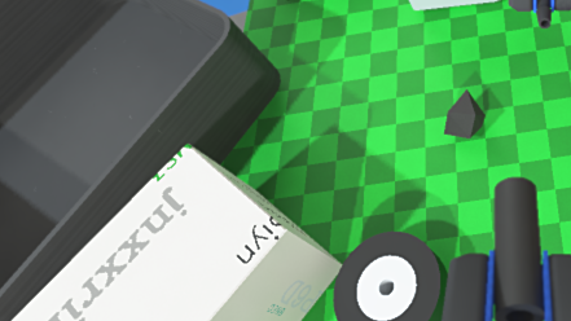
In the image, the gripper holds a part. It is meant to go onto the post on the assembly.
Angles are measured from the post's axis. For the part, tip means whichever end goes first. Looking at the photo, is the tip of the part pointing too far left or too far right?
It's pointing too far left.

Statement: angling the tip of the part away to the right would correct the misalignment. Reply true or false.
true

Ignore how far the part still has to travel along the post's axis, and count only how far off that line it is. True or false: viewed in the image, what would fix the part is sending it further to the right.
True

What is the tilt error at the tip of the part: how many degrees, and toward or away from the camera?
2° toward the camera

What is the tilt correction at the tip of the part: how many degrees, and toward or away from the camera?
2° away from the camera

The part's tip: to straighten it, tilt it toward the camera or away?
Away, by 2°.
